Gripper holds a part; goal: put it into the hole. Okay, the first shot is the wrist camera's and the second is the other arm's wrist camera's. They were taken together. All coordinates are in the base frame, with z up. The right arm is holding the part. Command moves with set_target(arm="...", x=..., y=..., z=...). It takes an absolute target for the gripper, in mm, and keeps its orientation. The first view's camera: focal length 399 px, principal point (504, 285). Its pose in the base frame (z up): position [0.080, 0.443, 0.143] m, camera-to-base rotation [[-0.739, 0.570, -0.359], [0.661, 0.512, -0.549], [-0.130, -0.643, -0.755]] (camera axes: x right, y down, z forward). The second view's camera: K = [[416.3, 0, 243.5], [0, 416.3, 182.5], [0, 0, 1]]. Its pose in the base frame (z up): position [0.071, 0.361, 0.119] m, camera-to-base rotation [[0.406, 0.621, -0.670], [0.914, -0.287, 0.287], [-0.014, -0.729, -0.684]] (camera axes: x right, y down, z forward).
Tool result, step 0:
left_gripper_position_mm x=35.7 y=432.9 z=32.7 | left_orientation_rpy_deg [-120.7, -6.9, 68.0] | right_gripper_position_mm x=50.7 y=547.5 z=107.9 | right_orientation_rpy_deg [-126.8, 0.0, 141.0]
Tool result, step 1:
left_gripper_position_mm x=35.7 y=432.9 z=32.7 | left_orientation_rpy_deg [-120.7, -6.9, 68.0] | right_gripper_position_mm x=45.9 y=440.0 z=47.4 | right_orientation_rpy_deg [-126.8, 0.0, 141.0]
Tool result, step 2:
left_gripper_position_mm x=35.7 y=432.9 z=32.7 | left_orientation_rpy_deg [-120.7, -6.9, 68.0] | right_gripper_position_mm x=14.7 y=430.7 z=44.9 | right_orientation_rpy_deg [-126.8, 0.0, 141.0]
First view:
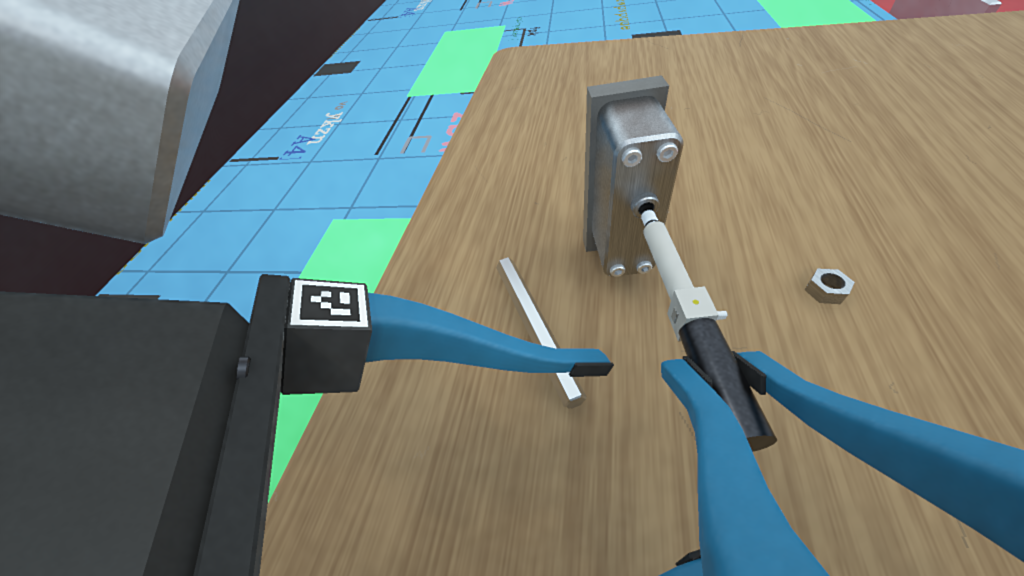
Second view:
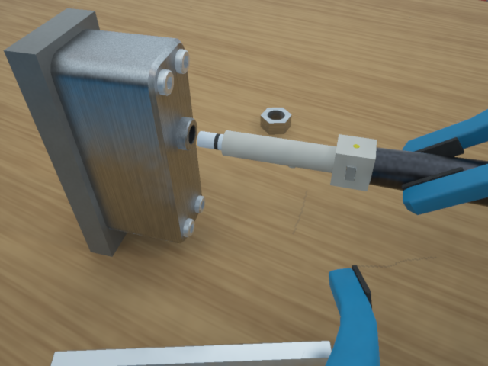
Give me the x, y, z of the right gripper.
x=14.7 y=430.7 z=44.9
